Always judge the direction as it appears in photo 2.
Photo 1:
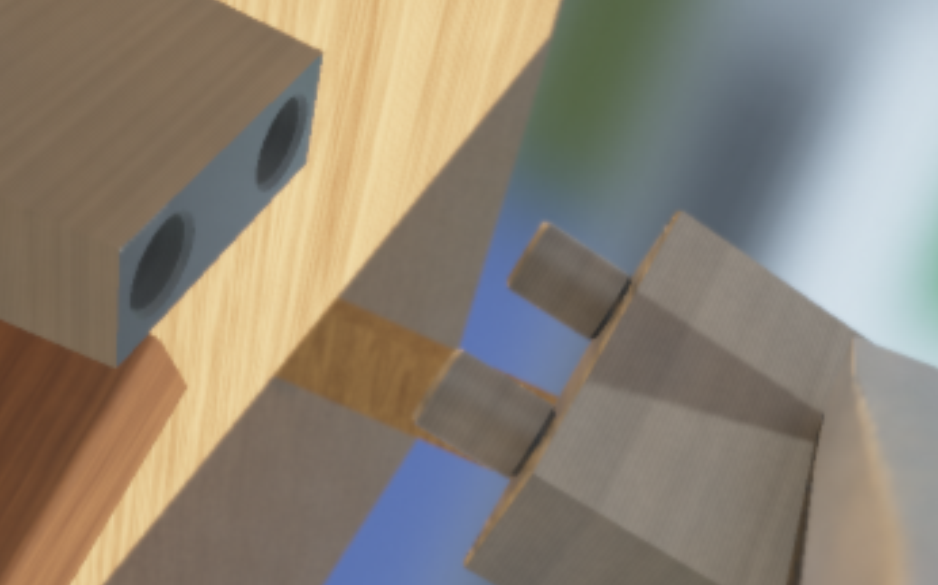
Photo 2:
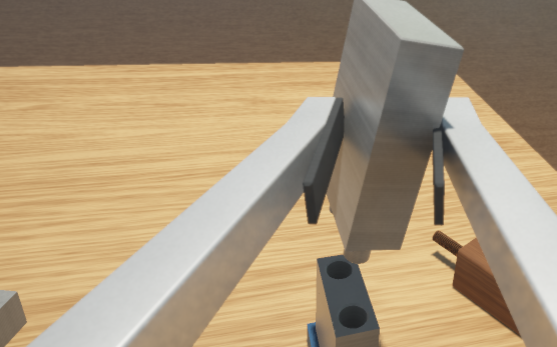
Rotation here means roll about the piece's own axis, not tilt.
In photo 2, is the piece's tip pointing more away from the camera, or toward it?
Away

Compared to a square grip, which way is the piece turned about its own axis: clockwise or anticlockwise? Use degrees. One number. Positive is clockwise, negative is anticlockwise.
-22
